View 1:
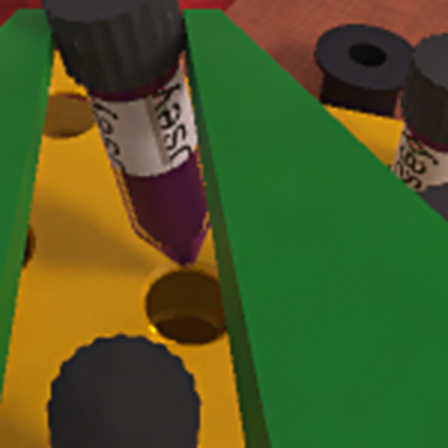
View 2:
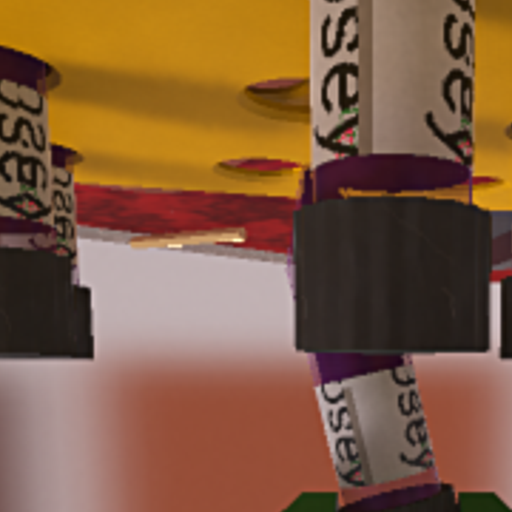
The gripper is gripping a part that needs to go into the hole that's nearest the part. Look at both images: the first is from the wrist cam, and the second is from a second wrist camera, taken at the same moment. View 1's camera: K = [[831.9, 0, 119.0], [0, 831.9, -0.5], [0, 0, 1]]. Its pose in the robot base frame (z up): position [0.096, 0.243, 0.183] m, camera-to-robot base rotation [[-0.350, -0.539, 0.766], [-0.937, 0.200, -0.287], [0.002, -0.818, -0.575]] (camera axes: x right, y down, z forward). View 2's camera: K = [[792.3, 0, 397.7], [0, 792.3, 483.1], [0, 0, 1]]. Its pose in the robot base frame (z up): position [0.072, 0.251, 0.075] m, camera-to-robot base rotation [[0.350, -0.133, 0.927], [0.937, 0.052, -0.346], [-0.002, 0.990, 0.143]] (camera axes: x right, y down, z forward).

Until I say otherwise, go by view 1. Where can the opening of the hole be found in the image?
(189, 301)
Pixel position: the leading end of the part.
(186, 258)
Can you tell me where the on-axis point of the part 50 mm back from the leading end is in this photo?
(132, 76)
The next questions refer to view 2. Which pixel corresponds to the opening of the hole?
(305, 102)
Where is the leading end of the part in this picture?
(313, 165)
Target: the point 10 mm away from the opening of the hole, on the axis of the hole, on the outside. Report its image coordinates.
(306, 169)
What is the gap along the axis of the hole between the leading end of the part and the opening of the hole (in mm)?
8.4 mm
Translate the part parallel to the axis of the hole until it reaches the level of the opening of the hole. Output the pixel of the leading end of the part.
(313, 110)
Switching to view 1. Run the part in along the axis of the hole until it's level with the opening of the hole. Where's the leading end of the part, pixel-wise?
(184, 284)
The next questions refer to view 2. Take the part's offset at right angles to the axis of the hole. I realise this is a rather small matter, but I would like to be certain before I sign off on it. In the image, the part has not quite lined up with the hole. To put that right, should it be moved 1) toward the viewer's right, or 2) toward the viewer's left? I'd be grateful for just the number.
2
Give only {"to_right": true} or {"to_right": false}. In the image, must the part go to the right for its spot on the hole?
{"to_right": false}
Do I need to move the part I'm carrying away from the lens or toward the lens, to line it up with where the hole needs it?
I need to move it toward the lens.
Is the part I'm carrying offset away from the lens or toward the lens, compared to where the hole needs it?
It's offset away from the lens.
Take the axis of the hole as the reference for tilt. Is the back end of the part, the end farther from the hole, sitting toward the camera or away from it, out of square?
Toward the camera
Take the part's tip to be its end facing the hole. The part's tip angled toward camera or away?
away
